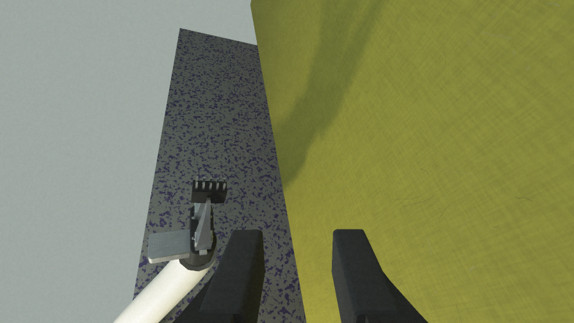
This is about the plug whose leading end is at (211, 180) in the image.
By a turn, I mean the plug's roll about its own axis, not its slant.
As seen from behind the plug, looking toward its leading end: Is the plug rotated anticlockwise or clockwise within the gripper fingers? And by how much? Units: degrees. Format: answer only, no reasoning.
anticlockwise, 4°
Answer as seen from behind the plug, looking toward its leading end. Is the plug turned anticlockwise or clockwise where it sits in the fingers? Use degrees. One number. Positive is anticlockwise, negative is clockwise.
4
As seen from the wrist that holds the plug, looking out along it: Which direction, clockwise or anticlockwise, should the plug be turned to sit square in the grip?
clockwise
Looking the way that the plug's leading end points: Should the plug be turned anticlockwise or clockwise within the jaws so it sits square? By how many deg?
clockwise, 4°
